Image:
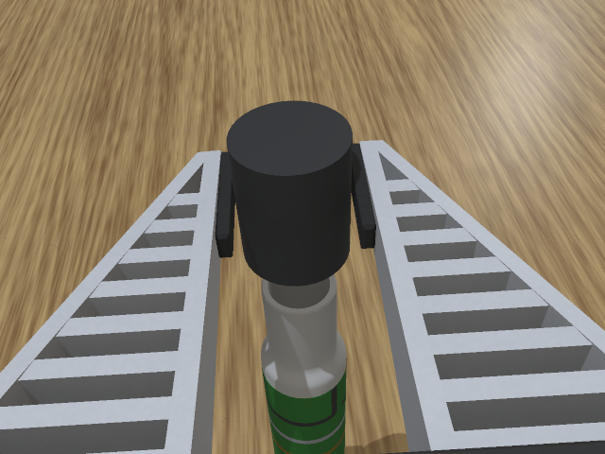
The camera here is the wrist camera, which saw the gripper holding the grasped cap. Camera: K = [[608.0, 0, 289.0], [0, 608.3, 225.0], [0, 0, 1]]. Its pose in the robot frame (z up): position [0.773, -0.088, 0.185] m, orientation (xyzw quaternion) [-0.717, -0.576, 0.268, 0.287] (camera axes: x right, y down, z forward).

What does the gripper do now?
It's lined up and straight, so slide it straight on.
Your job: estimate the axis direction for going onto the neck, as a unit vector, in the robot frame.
[0.00, 0.00, -1.00]
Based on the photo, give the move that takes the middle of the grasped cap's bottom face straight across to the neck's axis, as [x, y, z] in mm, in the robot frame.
[0.4, -0.1, 0.0]
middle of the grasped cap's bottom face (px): (296, 246)
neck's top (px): (298, 284)
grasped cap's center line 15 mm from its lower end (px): (292, 179)
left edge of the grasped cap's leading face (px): (243, 249)
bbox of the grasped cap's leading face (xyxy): [243, 210, 349, 287]
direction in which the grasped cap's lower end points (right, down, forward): [0.05, 0.72, 0.70]
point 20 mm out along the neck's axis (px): (293, 202)
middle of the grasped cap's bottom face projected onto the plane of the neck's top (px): (298, 282)
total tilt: 0 deg
